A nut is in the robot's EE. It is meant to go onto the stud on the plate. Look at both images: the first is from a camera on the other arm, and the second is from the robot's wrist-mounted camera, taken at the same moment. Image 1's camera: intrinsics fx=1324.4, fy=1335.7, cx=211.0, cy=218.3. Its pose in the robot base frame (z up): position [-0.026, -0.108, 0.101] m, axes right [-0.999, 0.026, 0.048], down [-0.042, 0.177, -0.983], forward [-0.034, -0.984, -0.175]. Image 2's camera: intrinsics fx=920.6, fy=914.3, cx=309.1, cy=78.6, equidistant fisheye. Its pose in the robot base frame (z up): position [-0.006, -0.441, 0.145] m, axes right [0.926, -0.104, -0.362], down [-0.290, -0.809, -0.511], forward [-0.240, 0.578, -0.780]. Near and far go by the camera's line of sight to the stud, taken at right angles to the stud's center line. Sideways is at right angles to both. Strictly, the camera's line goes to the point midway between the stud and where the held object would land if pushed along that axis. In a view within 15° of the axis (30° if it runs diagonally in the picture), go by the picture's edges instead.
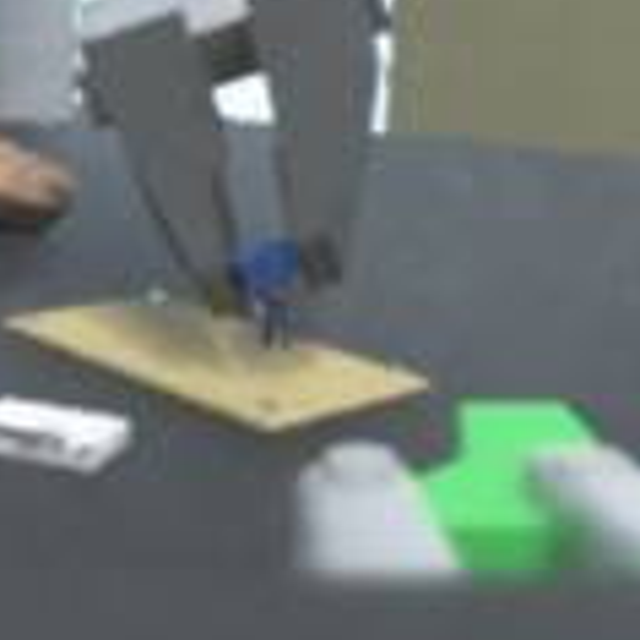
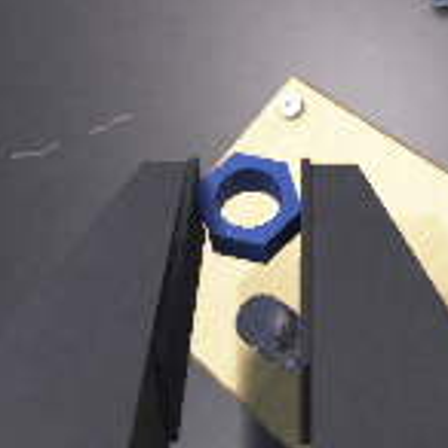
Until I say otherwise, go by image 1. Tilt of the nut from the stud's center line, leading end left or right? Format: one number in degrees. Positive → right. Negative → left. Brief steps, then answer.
Leading end at (271, 280)
10 mm back along its center line: (257, 236)
If it were straight, that would be at (274, 234)
The difference has a component of 17.1 px left
At about 4.73 px/mm, that's 17.1 / 4.73 = 3.6 mm
Its rear end leans asin(3.6 / 10) = 21° that way, so its leading end points right
Final answer: +21
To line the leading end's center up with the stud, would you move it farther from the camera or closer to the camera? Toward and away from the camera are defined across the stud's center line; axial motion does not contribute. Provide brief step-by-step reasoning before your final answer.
Image 1: leading end at (271, 280), stud at (274, 284)
Image 2: leading end at (251, 219), stud at (259, 319)
Let g be the gap along the axis, d the offset away from image 1's camera, and s the offset to the right in image 1
s ≈ -0.6 mm
In image 1 it looks 0.9 mm out along the axis: 0.98 g + 0.22 d = 0.9
In image 2 it looks -10.7 mm across the axis (down is positive): 0.77 d + 0.64 s = -10.7
Solving: g = 3.9 mm, d = -13.4 mm
Final answer: Farther
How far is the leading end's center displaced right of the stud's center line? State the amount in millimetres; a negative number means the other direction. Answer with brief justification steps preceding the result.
Leading end at (271, 280), stud at (274, 284)
Gap along the axis ≈ 3.9 mm
Pushed straight on, it lands at (270, 298)
Its miss has a component of 2.7 px left
Scale that way ≈ 4.58 px/mm
Offset = 2.7 / 4.58 = 0.6 mm
Final answer: -0.6
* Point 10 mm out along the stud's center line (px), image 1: (276, 240)
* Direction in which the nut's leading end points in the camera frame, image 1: [0.32, 0.93, 0.17]
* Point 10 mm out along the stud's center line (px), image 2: (227, 296)
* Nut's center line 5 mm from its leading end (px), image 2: (249, 203)
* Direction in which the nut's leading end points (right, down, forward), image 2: [0.00, 0.58, 0.82]
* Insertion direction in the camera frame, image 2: [0.36, 0.51, 0.78]
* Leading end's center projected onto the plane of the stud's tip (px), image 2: (262, 230)
